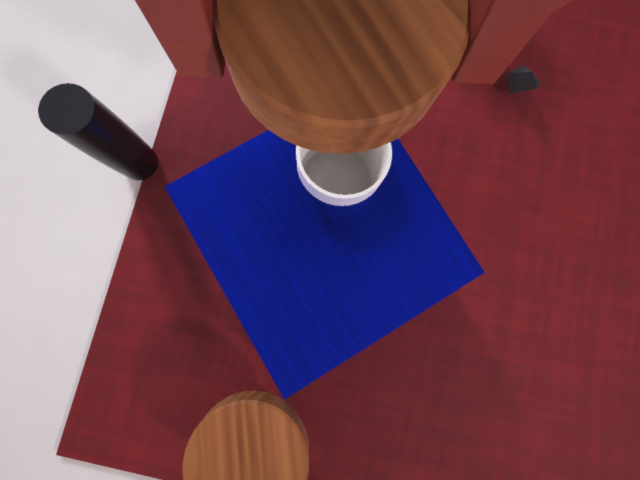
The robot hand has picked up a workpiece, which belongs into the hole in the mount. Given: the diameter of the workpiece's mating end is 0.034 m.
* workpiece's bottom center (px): [330, 107]
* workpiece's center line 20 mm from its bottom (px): [335, 63]
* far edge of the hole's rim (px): [352, 110]
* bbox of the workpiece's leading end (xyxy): [282, 63, 377, 152]
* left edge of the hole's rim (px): [300, 142]
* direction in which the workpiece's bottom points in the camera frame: [-0.04, 0.13, 0.99]
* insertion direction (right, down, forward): [-0.04, 0.13, 0.99]
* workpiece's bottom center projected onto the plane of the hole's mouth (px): [324, 151]
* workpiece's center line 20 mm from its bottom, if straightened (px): [335, 63]
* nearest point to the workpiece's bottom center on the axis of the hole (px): [356, 107]

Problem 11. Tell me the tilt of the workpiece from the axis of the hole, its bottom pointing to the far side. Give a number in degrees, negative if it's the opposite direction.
0
